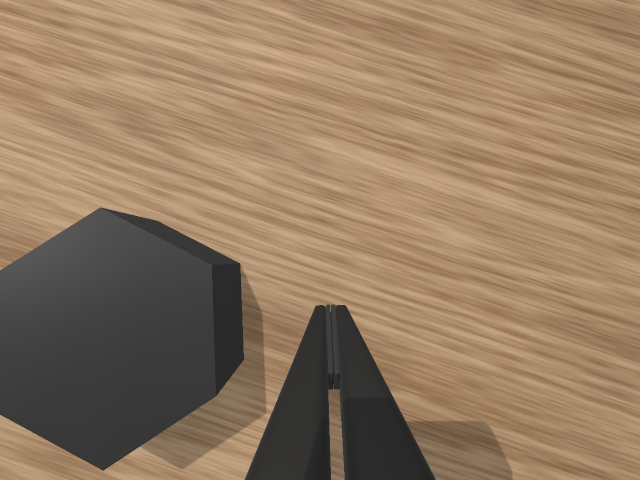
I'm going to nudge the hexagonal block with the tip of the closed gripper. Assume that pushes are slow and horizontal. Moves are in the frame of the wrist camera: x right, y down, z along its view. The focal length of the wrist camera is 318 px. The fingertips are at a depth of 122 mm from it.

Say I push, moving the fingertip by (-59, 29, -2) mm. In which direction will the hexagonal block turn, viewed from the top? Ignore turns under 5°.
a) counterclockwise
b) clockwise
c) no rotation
b

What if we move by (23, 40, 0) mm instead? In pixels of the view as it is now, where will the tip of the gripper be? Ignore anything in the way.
(389, 416)
